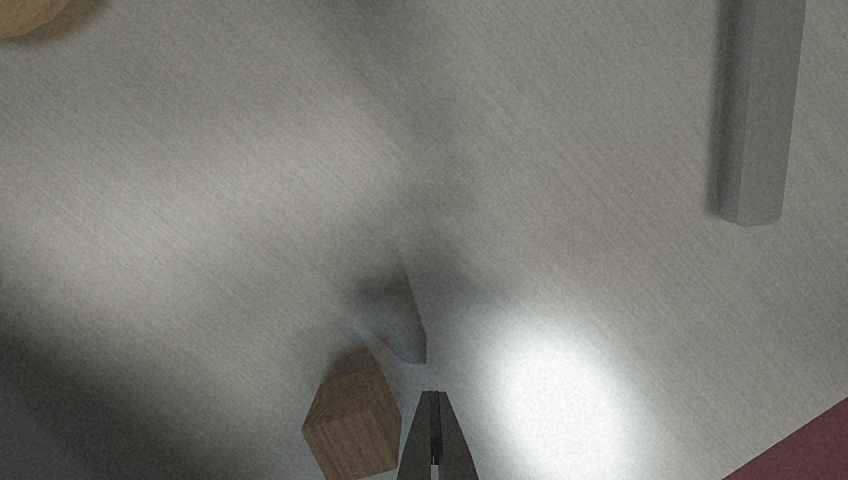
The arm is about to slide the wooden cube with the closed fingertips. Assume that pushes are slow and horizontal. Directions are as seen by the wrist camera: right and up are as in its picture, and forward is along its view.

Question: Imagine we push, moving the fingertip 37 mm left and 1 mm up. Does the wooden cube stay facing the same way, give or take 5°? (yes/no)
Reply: no

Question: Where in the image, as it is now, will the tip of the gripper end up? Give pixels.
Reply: (341, 399)

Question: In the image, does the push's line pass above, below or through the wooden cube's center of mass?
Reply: Above it
